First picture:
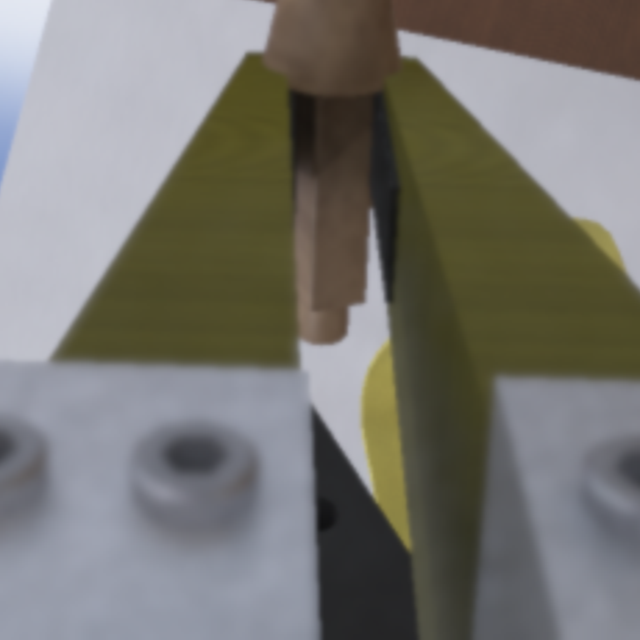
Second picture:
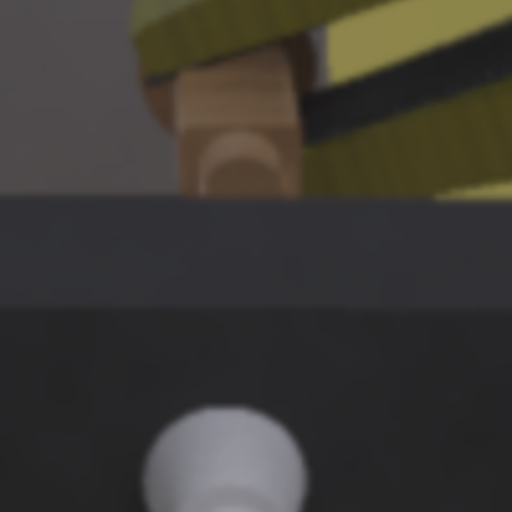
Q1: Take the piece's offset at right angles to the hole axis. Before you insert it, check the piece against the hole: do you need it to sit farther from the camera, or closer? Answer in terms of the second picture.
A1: Farther
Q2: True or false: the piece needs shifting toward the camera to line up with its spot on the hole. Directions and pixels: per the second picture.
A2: False
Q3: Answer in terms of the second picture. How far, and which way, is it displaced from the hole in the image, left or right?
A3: 2.5 mm right
